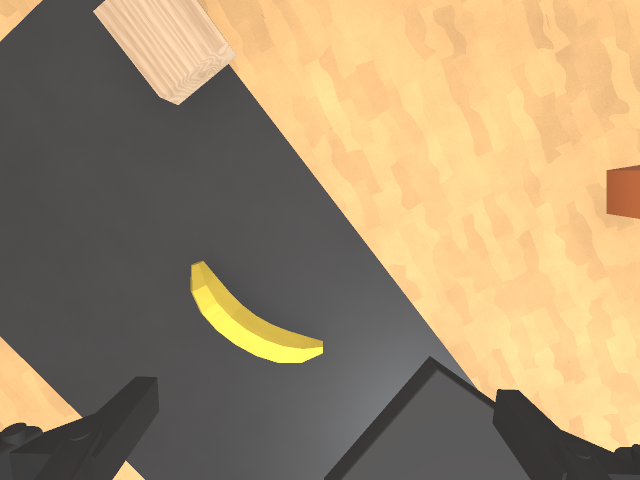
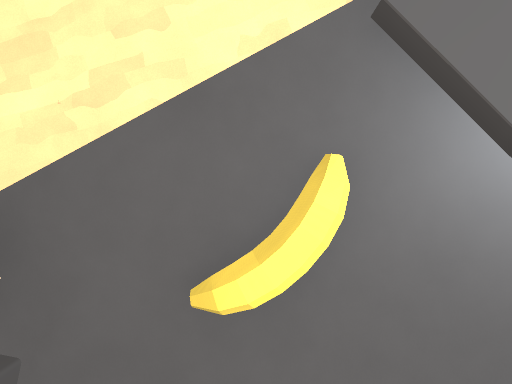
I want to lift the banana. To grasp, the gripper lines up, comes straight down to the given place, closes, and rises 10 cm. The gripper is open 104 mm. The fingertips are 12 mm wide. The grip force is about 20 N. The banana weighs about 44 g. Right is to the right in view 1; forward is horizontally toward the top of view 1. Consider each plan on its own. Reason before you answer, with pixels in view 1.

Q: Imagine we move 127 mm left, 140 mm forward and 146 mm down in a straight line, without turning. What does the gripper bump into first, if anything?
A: Path of the gripper's tip: [326, 400] to [123, 56]
Height above the table: 163 mm to 17 mm
After 228 mm, a finger hits the block at [210, 53].
Answer: The block

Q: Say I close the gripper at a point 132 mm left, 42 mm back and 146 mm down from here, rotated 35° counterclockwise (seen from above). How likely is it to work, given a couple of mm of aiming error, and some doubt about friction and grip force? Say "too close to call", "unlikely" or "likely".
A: Open fingertips: [88, 361] and [200, 289]
Their height above the table: 17 mm
Way in: a finger hits the banana at [204, 297].
Answer: unlikely

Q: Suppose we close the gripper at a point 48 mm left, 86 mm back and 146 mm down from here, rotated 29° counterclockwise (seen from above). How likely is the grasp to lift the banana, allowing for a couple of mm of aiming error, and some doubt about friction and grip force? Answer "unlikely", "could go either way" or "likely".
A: Open fingertips: [200, 408] and [321, 352]
Their height above the table: 16 mm
Way in: clear.
The fingers overlap it by 5 mm from their tips.
They meet a corner or a slope.
That's too steep for friction to hold.
Answer: unlikely
